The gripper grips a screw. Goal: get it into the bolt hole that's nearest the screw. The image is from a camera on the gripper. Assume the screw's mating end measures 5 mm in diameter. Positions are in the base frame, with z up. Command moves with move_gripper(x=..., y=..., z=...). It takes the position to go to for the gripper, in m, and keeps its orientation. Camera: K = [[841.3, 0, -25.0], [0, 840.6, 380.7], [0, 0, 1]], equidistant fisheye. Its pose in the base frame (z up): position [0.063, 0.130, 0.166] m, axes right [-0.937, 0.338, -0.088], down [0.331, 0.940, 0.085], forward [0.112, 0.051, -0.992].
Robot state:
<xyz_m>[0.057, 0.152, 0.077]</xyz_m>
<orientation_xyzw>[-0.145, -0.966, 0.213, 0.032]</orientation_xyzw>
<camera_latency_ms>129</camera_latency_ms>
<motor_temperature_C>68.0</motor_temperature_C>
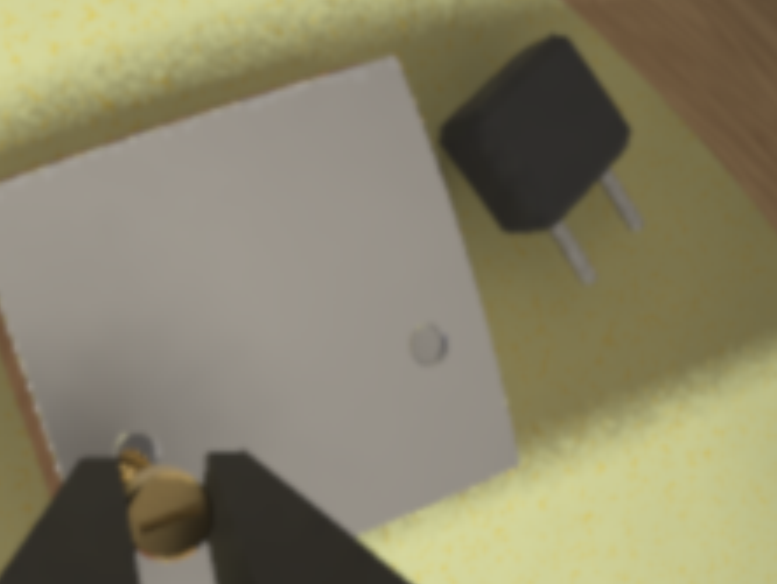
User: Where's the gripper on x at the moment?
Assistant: 0.057
